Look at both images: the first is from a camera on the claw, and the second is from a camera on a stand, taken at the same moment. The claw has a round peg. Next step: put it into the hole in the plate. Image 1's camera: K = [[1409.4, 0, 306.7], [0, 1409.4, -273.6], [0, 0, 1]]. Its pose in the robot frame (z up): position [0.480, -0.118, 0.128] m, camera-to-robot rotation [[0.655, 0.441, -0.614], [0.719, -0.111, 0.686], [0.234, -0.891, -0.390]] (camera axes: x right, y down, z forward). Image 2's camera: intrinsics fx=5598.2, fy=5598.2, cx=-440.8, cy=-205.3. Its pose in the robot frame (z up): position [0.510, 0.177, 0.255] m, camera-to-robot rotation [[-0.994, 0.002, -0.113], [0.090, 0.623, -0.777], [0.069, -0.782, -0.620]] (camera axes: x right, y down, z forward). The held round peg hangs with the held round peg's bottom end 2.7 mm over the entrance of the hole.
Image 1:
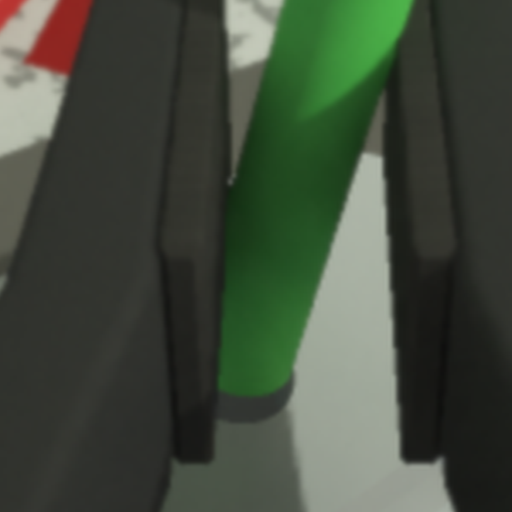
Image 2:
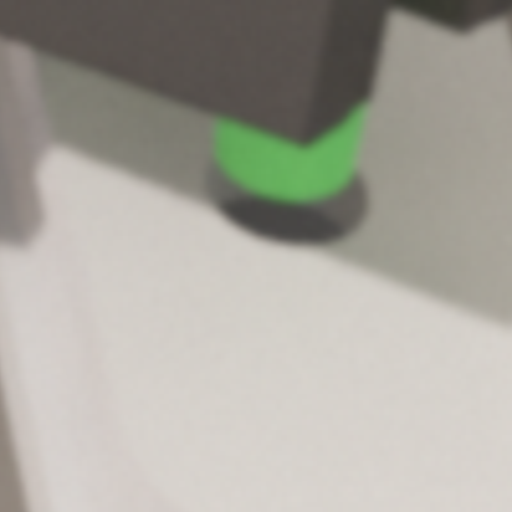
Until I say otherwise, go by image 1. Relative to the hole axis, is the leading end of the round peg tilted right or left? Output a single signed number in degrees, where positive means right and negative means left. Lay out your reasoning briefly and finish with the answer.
Leading end at (241, 350)
30 mm back along its center line: (339, 25)
If it were straight, that would be at (339, 25)
The difference has a component of 0.0 px left
At about 15.15 px/mm, that's 0.0 / 15.15 = 0.0 mm
Its top leans asin(0.0 / 30) = 0° that way
So: 0
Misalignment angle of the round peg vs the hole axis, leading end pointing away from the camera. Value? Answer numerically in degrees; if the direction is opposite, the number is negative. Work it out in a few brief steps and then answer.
Leading end at (241, 350)
30 mm back along its center line: (339, 25)
If it were straight, that would be at (339, 25)
The difference has a component of 0.0 px closer to the camera
At about 8.62 px/mm, that's 0.0 / 8.62 = 0.0 mm
Its top leans asin(0.0 / 30) = 0° that way
So: 0
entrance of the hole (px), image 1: (233, 369)
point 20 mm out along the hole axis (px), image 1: (294, 165)
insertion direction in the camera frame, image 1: [-0.23, 0.89, 0.39]
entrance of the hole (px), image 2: (287, 190)
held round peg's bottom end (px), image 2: (284, 151)
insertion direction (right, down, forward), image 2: [-0.07, 0.78, 0.62]
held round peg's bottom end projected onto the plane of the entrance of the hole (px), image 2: (277, 185)
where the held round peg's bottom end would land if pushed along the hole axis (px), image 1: (233, 376)
